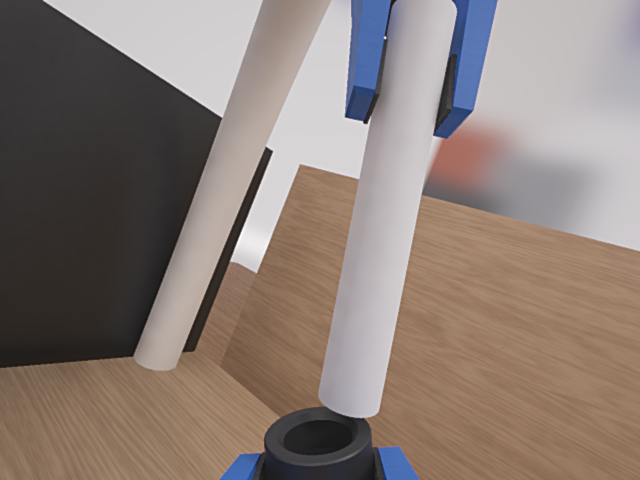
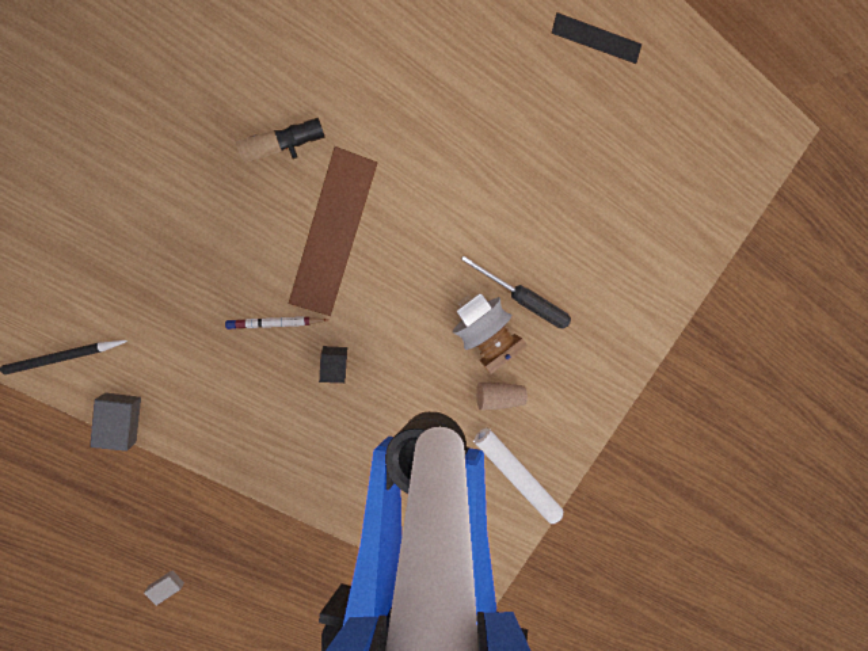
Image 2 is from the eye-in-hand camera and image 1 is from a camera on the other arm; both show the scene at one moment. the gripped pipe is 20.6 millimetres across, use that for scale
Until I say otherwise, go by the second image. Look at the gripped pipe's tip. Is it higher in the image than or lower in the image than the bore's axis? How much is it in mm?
9.8 mm higher

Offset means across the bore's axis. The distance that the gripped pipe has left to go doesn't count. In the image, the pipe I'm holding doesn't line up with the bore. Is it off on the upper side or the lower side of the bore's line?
upper

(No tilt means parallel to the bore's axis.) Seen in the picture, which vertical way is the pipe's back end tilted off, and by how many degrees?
Down, 3°

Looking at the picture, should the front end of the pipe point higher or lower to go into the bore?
lower

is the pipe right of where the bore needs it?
yes

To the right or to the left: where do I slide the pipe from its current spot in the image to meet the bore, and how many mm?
To the left, 10.4 mm
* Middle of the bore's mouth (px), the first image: [317, 430]
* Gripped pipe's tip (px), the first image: [348, 400]
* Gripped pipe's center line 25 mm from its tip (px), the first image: [362, 326]
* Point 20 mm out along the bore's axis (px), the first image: [313, 364]
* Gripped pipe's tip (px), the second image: [439, 449]
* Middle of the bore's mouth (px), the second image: [419, 464]
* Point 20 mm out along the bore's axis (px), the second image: [403, 485]
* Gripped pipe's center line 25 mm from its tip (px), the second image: [438, 481]
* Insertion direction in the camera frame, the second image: [0.28, -0.15, 0.95]
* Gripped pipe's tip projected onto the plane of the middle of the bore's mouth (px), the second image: [442, 445]
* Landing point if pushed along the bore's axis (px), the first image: [349, 413]

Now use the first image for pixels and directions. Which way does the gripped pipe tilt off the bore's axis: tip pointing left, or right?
Left

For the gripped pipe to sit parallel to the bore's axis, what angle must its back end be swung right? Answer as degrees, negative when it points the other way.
-15
